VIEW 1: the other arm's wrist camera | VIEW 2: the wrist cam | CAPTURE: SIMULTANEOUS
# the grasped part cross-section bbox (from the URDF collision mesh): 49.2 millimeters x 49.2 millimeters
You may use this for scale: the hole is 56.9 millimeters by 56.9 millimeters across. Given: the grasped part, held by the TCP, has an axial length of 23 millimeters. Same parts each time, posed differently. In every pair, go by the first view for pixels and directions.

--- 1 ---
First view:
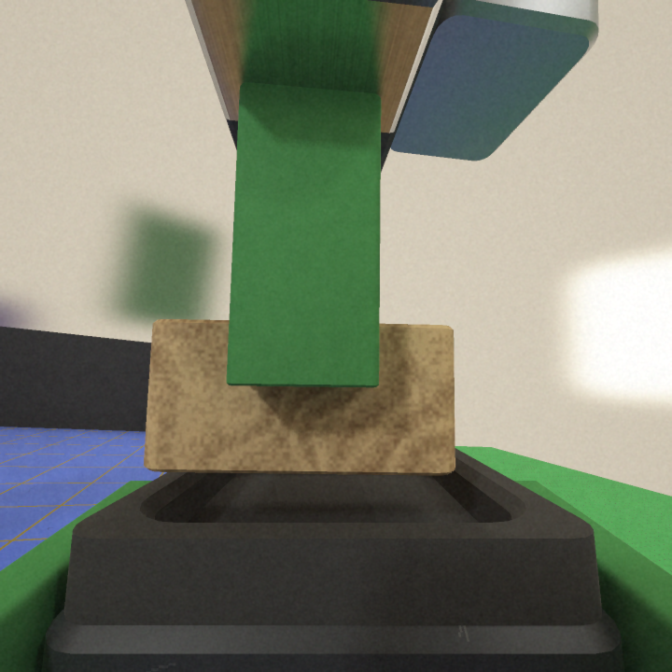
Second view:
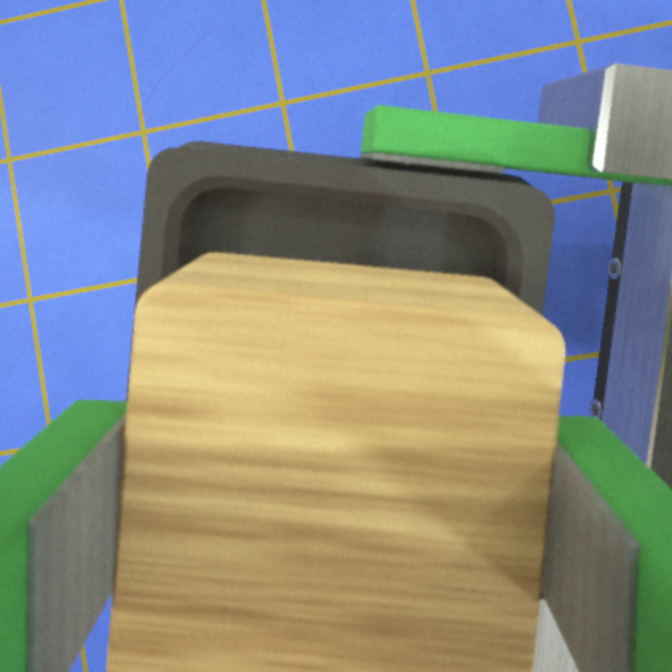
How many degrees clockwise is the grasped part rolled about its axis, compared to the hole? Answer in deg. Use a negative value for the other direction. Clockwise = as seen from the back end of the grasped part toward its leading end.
-1.0
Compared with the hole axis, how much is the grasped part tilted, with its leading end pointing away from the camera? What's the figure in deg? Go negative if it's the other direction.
3.1
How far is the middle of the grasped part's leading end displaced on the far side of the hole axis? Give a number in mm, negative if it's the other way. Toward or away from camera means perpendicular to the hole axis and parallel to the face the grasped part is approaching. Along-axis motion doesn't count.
-2.3
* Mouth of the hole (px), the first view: (333, 461)
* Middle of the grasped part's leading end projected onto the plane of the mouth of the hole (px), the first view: (309, 464)
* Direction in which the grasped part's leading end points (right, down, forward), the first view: [-0.02, 1.00, -0.08]

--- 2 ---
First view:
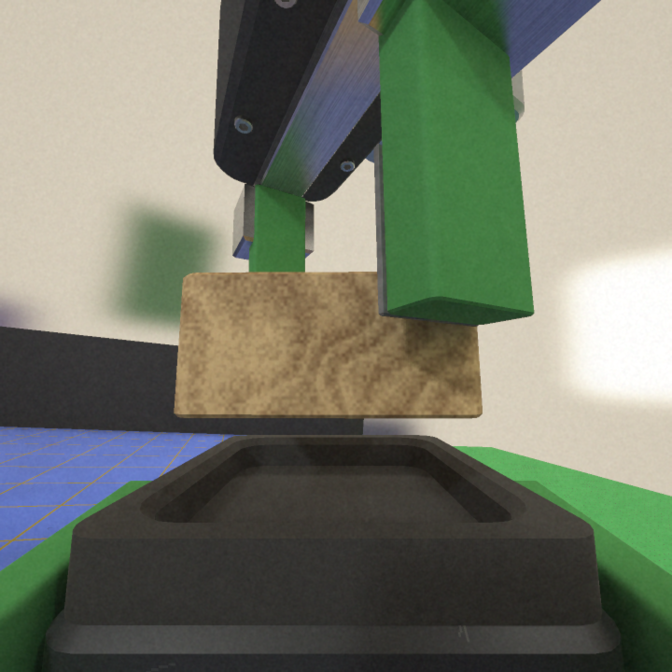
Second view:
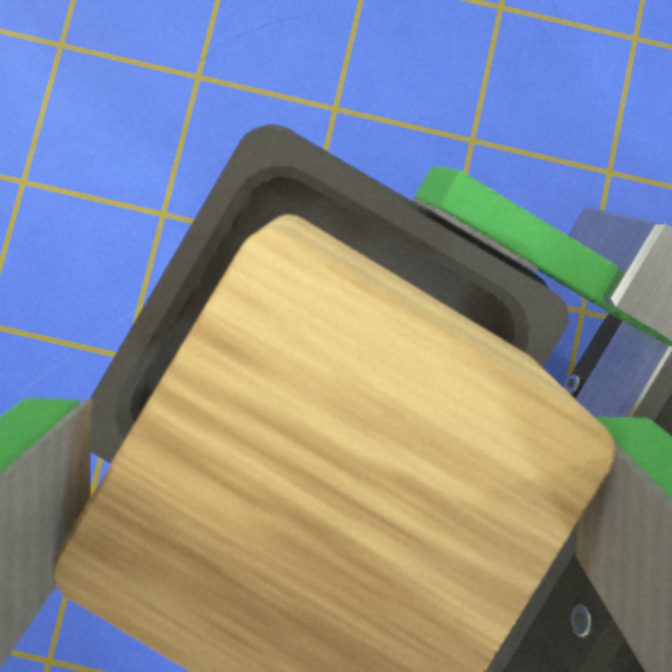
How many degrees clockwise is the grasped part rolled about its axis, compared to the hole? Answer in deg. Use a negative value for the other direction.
0.7
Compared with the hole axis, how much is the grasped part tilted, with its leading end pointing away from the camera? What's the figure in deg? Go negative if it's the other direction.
0.0
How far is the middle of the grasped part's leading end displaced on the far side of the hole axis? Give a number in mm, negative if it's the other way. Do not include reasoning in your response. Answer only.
-3.2
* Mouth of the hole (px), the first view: (333, 461)
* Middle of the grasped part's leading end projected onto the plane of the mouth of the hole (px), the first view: (330, 465)
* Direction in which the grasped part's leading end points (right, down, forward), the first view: [0.00, 0.99, -0.13]

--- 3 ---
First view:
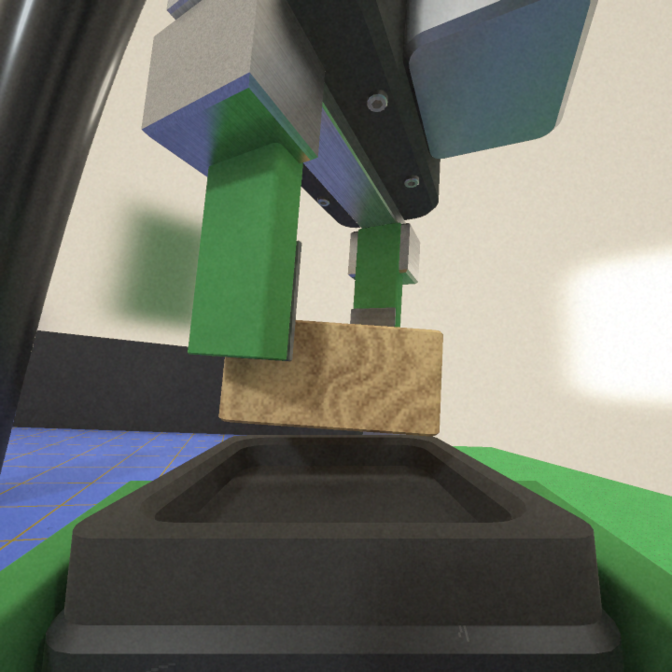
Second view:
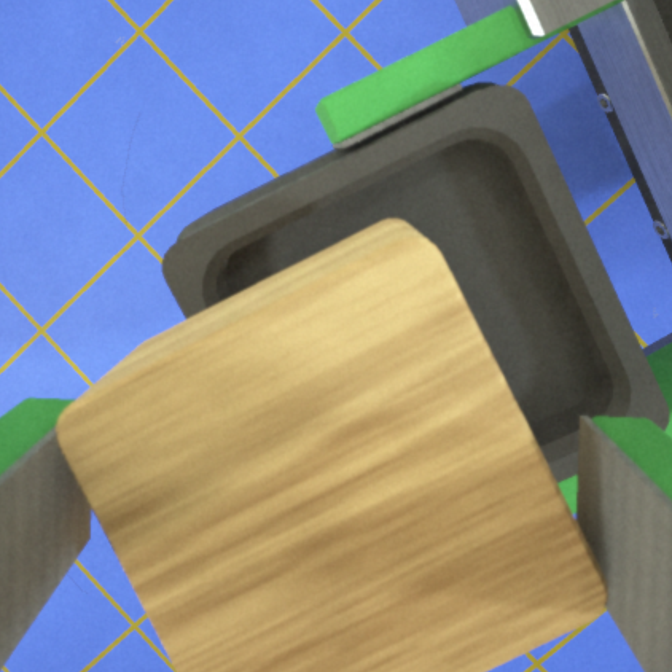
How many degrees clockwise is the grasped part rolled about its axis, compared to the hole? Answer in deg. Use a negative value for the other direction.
-0.6
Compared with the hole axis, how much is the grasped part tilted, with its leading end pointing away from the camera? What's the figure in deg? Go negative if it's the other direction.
2.5
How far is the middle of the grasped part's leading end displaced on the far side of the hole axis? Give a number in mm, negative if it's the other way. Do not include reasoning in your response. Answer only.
16.5
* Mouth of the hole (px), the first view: (333, 461)
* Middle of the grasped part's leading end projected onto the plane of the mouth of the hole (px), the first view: (329, 446)
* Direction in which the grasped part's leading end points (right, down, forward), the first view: [-0.07, 0.99, -0.09]
